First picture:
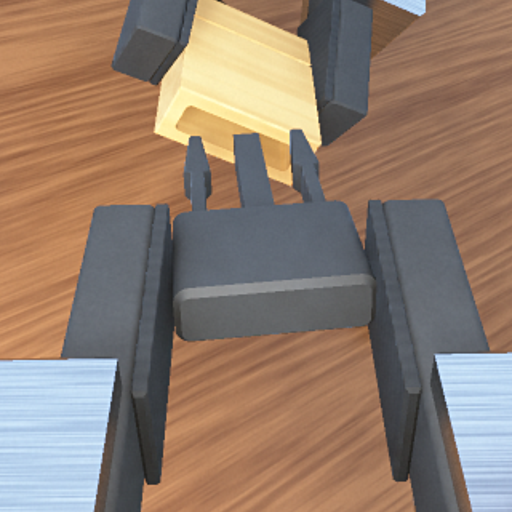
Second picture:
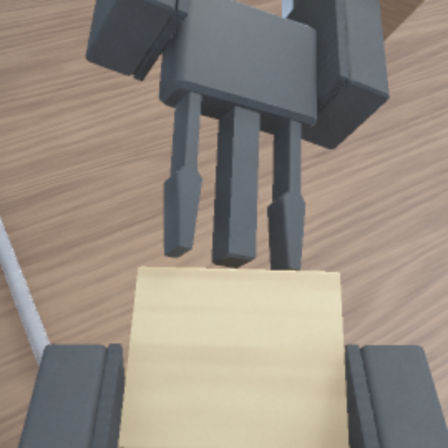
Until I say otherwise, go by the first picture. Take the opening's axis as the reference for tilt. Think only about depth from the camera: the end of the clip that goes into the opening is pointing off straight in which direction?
Away from the camera
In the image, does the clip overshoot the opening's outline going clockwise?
No.
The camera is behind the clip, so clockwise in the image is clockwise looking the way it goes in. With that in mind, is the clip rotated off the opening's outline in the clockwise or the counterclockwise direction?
It's rotated off in the counterclockwise direction.
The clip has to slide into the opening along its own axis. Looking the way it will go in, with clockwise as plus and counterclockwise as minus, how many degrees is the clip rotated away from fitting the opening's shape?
-28°
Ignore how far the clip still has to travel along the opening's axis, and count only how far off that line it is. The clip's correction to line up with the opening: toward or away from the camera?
Away
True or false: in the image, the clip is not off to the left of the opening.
True
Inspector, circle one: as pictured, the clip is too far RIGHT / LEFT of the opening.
Right
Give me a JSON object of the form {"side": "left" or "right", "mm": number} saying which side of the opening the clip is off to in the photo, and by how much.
{"side": "right", "mm": 1.6}
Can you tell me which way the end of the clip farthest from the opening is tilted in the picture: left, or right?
Right
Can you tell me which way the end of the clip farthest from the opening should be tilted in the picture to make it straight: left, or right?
Left
